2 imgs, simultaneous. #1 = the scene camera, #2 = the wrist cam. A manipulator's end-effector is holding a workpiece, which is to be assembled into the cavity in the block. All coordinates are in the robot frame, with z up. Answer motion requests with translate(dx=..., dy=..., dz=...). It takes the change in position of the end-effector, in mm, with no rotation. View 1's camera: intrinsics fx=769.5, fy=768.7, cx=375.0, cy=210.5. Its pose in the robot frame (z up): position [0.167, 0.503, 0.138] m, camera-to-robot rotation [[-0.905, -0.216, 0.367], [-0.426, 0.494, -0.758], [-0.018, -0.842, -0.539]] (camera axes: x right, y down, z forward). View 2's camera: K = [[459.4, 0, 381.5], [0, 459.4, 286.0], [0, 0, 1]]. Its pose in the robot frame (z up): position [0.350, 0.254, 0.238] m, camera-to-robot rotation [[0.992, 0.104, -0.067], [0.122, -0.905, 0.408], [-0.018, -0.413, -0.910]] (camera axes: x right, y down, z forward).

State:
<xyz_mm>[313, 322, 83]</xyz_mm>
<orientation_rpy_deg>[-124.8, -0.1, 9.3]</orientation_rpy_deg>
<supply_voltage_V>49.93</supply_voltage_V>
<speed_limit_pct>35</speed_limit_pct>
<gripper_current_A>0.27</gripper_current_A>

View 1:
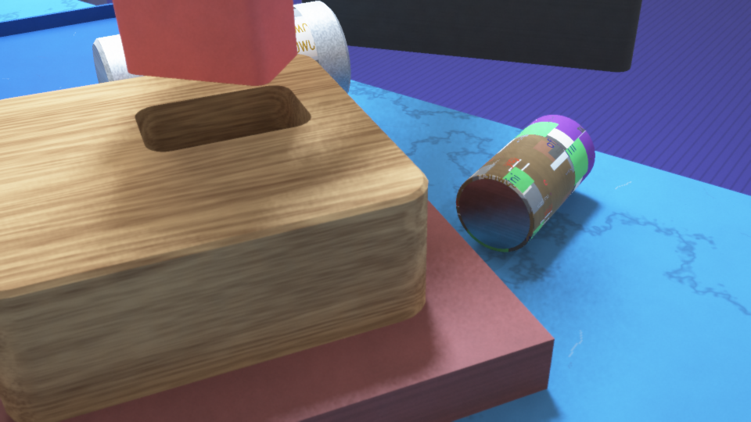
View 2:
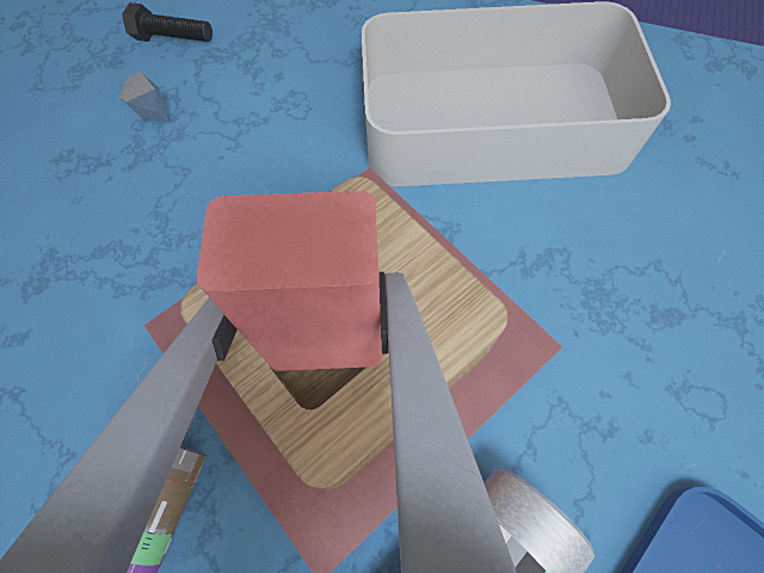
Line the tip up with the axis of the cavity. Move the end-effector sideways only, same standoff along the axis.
translate(dx=0, dy=-1, dz=0)

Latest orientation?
[-124.8, -0.1, 9.3]
